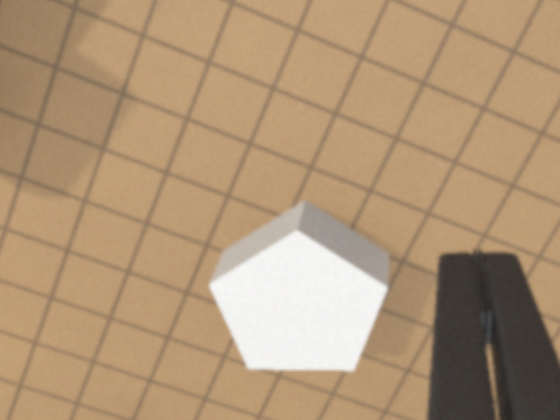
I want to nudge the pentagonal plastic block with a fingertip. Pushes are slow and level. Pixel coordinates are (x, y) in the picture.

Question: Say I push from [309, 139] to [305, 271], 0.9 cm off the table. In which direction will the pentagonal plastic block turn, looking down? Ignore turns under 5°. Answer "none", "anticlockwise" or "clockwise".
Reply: none
